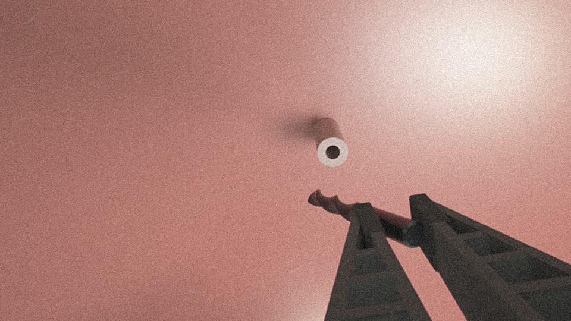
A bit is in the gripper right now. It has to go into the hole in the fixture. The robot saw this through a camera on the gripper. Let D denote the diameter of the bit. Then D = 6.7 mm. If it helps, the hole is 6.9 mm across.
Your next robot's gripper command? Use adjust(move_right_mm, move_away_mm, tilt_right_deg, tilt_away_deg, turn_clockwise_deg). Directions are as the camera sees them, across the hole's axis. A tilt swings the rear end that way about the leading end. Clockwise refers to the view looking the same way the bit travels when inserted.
adjust(11.2, -1.5, -20, 11, 0)
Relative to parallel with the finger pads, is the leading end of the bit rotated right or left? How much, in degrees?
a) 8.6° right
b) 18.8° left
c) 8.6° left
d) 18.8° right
b
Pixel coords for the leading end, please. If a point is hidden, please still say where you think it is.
[314, 196]
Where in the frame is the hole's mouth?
[332, 152]
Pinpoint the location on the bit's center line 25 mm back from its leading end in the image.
[340, 206]
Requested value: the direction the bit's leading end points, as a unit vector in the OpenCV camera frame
[-0.30, -0.07, 0.95]
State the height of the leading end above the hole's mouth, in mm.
45.1
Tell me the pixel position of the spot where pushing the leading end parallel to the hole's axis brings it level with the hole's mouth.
[309, 159]
